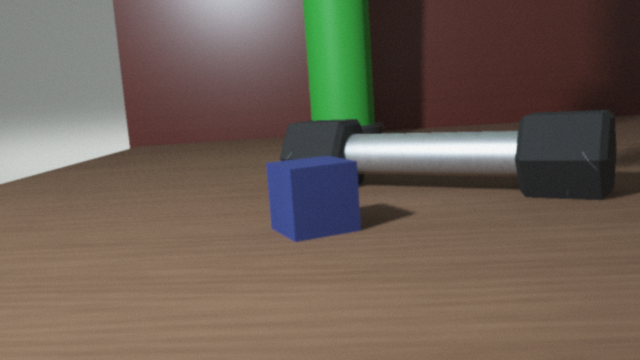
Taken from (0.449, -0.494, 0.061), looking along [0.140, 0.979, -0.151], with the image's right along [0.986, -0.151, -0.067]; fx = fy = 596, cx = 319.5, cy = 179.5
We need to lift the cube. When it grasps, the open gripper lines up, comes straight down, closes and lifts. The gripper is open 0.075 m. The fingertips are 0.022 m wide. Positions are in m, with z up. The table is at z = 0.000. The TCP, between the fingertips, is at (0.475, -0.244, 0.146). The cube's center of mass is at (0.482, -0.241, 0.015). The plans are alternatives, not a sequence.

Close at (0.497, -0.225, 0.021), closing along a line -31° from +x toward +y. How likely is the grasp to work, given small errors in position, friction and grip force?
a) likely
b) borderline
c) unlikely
c

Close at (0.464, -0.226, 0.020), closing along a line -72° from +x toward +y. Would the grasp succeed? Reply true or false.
true

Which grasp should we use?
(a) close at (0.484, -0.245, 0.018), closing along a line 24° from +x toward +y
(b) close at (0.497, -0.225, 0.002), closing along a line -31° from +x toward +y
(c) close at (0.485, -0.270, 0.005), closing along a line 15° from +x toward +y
(a)

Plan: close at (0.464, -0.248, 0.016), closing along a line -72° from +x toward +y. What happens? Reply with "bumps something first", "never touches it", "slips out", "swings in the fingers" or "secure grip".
secure grip

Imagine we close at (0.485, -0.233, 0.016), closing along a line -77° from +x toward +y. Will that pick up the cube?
Yes.
